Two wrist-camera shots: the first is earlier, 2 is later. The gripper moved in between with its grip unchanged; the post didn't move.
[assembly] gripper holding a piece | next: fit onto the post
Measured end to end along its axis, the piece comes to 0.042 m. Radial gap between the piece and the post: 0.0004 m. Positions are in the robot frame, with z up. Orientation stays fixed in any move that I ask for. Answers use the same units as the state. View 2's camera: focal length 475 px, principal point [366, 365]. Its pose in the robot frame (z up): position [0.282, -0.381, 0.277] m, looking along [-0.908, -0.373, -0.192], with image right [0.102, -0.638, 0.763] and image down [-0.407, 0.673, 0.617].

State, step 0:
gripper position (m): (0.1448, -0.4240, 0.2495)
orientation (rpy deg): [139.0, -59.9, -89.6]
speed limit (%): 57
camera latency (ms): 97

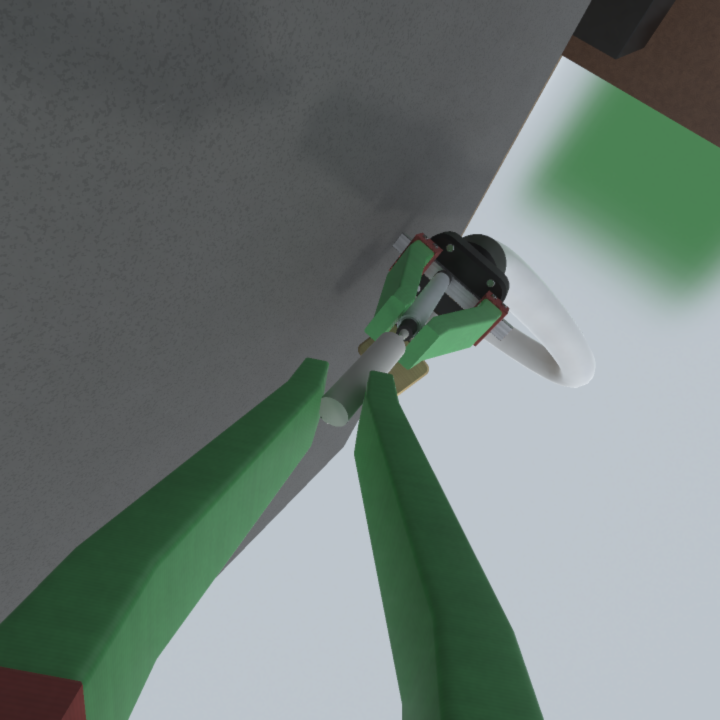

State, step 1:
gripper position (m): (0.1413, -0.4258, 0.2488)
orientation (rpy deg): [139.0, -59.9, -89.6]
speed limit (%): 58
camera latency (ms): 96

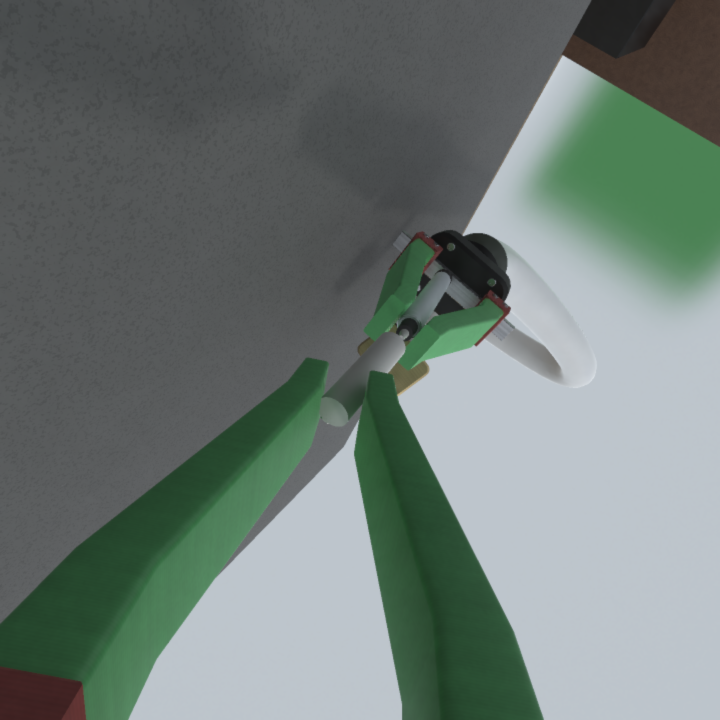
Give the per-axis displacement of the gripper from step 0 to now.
(-0.0035, -0.0018, -0.0007)
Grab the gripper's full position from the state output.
(0.1413, -0.4258, 0.2488)
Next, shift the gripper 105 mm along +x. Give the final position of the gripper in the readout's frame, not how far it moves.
(0.2463, -0.4258, 0.2488)
